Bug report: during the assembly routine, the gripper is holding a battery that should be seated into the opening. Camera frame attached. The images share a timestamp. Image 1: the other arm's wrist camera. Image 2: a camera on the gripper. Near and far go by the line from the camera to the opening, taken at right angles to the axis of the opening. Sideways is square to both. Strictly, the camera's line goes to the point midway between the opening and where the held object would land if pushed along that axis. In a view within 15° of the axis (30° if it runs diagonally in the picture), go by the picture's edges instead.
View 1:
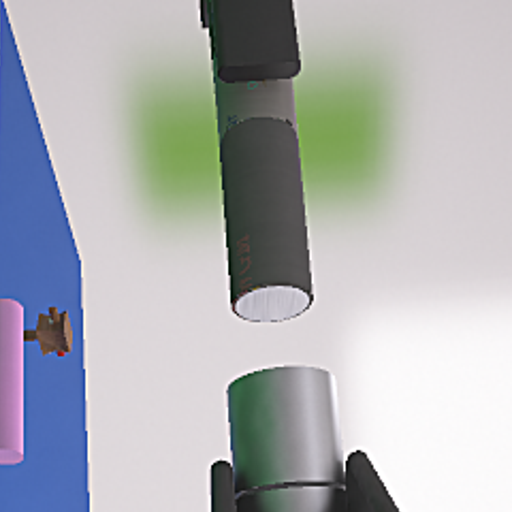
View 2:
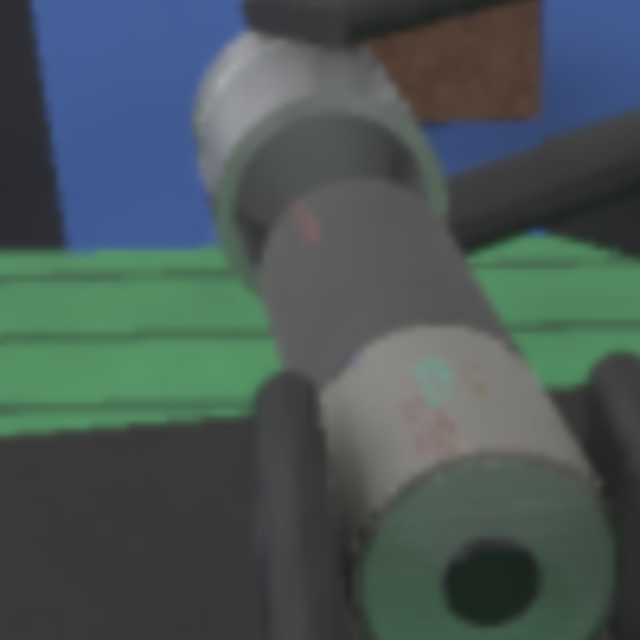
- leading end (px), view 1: [272, 305]
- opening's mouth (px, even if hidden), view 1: [280, 387]
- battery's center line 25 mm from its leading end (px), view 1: [264, 214]
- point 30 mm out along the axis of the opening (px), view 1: [271, 275]
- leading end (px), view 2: [357, 273]
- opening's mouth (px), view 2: [331, 209]
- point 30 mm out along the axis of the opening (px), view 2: [368, 295]
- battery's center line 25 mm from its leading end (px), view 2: [394, 358]
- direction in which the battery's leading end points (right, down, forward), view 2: [-0.10, -0.45, 0.89]
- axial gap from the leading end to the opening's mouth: 21.9 mm
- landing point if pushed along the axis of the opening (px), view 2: [331, 212]
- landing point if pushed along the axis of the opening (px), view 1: [279, 387]
